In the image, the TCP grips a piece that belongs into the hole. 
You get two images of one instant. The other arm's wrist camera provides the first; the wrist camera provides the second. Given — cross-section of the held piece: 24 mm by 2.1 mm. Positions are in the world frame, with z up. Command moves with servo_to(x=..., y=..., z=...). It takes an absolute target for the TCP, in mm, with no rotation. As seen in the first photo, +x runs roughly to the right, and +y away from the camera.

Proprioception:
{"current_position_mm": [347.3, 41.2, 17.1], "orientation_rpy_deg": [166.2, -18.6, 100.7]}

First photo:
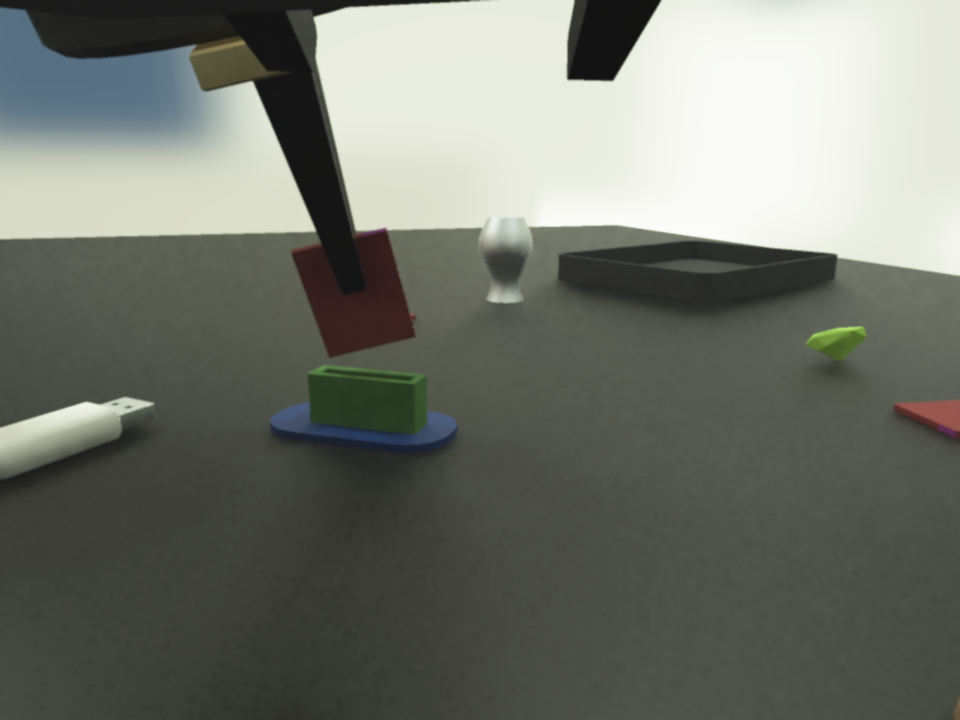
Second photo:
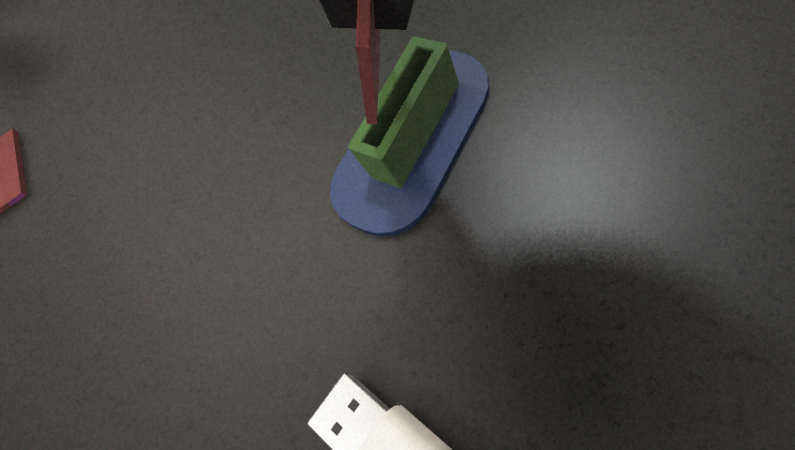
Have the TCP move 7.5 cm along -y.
servo_to(x=347.3, y=-33.8, z=17.1)
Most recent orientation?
[166.2, -18.6, 100.7]
